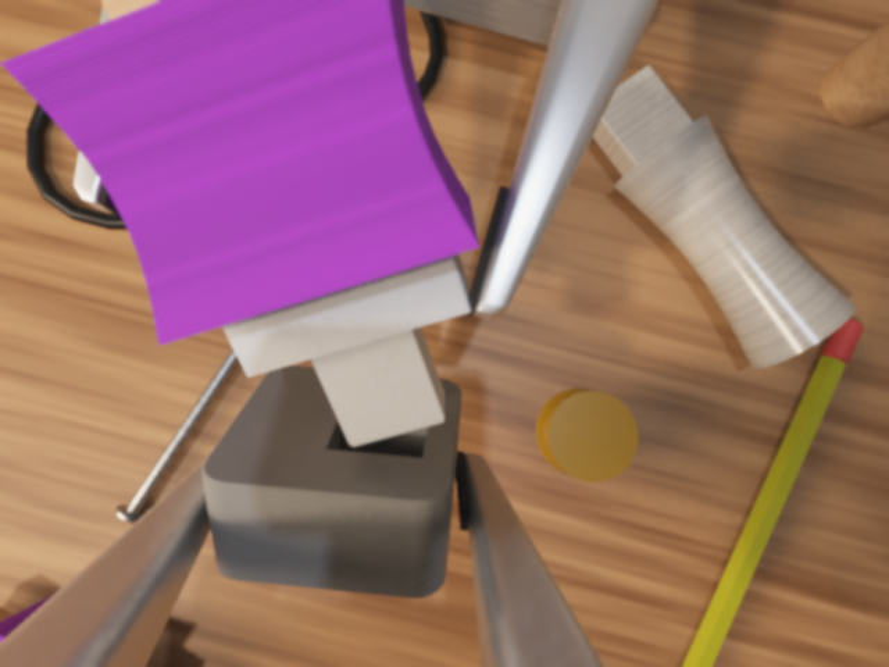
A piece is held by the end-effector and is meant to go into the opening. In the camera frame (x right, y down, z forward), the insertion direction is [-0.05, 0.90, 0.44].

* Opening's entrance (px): (378, 438)
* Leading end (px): (399, 421)
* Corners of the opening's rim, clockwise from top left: (338, 419), (427, 427), (422, 458), (325, 449)
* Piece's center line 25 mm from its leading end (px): (343, 283)
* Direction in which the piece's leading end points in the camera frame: [0.30, 0.87, 0.38]
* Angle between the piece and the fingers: 47°
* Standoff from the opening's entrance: 6.3 mm
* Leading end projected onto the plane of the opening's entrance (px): (399, 452)
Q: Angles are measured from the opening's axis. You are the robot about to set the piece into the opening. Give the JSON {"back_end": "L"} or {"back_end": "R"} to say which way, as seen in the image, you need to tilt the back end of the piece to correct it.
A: {"back_end": "R"}
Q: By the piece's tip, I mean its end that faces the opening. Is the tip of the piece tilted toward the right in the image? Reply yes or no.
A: yes
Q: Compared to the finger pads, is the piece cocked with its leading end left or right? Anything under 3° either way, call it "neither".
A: Right
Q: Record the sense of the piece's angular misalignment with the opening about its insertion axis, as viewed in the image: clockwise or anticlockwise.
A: anticlockwise
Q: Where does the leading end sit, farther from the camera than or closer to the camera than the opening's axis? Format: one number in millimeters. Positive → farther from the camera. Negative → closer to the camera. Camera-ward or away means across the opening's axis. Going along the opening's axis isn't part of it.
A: -3.9
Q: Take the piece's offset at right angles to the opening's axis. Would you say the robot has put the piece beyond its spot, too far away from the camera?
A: No
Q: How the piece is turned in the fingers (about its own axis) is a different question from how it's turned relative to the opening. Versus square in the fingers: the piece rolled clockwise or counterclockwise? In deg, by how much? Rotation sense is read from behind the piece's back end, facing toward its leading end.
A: 9° counterclockwise
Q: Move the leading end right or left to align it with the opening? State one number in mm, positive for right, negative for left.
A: -3.6
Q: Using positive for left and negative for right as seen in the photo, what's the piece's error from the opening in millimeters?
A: -3.6 mm
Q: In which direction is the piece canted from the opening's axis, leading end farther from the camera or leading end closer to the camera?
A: Closer
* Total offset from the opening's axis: 5.3 mm
